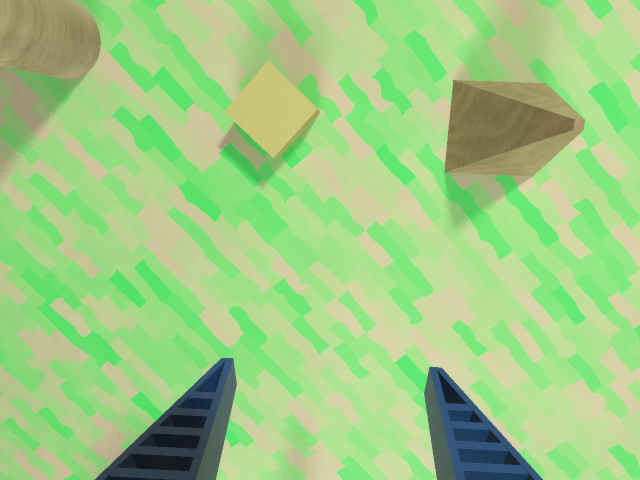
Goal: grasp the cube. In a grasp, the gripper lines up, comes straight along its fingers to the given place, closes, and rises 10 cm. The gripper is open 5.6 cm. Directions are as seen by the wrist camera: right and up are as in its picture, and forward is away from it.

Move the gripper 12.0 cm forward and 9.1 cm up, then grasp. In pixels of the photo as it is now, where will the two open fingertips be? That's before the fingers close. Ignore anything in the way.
(275, 146) and (375, 149)

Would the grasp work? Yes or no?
No

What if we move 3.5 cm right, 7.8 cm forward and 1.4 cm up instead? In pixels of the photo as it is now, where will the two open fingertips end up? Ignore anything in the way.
(341, 293) and (462, 298)

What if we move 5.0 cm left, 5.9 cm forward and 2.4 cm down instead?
(142, 386) and (273, 393)

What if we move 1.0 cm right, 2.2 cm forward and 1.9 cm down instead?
(275, 407) and (439, 415)
